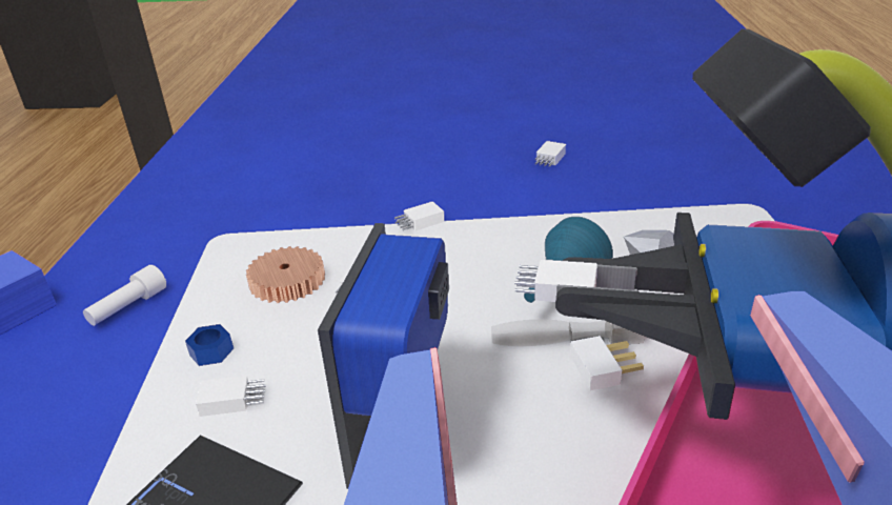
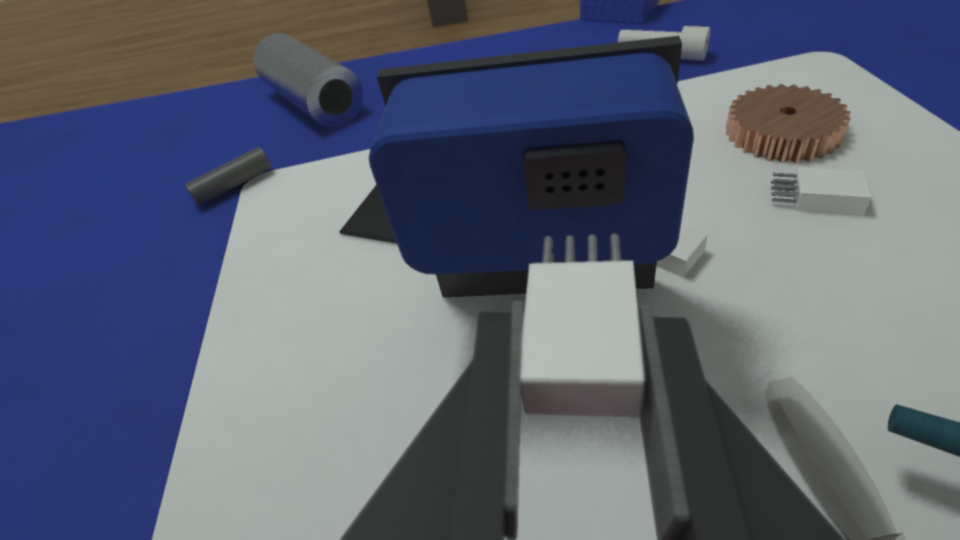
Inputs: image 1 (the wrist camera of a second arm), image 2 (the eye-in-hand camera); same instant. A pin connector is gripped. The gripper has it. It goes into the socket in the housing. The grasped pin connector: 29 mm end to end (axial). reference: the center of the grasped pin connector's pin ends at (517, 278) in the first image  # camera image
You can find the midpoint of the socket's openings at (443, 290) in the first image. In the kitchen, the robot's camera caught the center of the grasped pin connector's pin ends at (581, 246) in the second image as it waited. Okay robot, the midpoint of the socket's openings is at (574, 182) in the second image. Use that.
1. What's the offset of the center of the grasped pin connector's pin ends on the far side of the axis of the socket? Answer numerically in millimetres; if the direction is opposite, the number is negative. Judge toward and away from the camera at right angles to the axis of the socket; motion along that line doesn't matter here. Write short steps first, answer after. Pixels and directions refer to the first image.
The first image: tip at (517, 278), socket at (443, 290)
The second image: tip at (581, 246), socket at (574, 182)
Let g be the gap along the axis, d the offset away from the first image's camera, and s the offset downward in the first image
s ≈ -7.0 mm
In the first image it looks 27.3 mm out along the axis: 0.98 g + 0.18 d = 27.3
In the second image it looks 0.3 mm across the axis (right is positive): 0.79 d - 0.62 s = 0.3
Solving: g = 28.8 mm, d = -5.1 mm
Final answer: -5.1
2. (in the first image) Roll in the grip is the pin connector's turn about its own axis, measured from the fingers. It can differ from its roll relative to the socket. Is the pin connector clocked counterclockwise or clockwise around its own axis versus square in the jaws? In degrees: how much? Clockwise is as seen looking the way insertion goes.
counterclockwise, 7°
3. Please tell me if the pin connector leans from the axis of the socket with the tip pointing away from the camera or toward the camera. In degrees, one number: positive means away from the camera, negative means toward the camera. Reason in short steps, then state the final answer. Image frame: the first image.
If it were straight, the pin connector would be seen about 85° from end-on
It's seen about 81° from end-on
Its back end leans 85 - 81 = 4° toward the camera, so its tip points away from the camera
Final answer: 4
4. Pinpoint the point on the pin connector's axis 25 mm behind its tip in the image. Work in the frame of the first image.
(584, 283)
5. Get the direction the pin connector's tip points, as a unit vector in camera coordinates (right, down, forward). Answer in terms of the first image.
[-0.96, -0.06, 0.25]
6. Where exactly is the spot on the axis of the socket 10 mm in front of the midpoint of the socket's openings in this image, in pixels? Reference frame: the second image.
(577, 212)
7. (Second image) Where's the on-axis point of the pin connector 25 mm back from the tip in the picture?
(580, 373)
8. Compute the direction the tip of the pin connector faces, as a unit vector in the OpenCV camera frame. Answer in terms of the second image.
[0.13, -0.69, 0.71]
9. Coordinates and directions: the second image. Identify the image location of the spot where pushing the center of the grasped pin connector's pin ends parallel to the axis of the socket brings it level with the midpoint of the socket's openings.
(573, 147)
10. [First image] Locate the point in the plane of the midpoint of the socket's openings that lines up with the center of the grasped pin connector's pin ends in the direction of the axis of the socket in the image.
(442, 272)
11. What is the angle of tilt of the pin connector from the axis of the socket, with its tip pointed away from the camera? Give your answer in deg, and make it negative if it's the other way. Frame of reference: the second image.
3
